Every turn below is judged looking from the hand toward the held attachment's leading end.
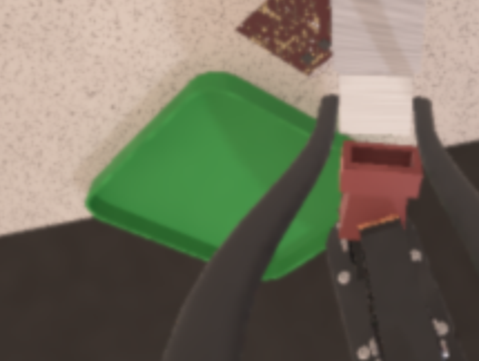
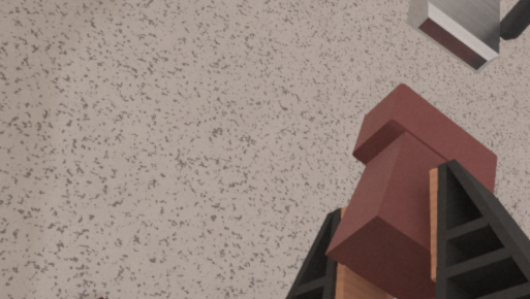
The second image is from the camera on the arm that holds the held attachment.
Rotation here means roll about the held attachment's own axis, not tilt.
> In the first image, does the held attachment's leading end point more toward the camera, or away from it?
toward
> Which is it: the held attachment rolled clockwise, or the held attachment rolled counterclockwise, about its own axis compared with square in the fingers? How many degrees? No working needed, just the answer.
counterclockwise, 15°
